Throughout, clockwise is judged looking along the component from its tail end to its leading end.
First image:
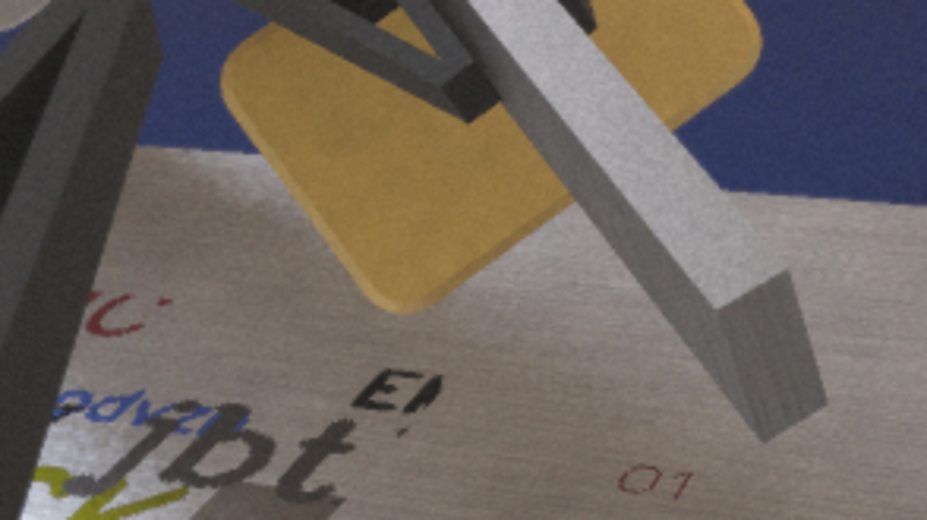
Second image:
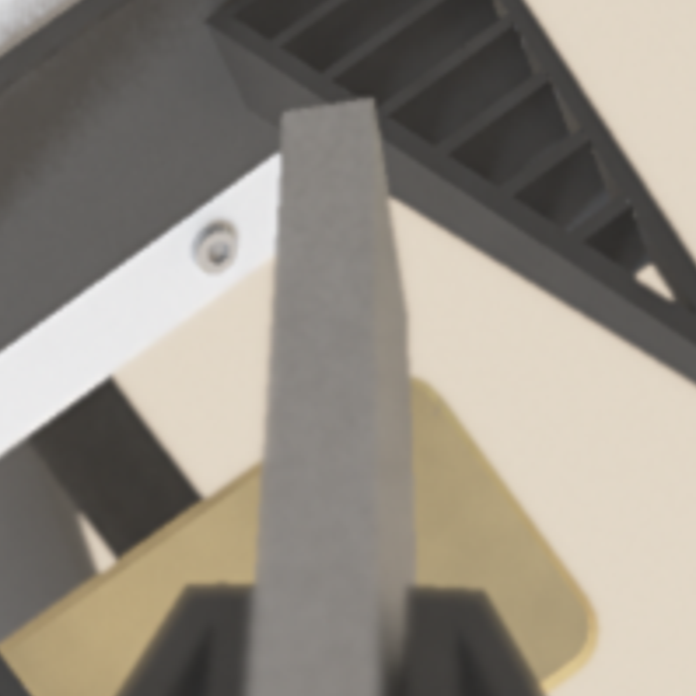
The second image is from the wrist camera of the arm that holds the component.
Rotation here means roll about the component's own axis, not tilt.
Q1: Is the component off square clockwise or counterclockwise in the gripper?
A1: Counterclockwise

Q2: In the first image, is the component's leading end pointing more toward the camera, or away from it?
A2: Toward

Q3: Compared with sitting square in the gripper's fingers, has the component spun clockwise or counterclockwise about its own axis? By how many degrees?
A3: Counterclockwise, 10°
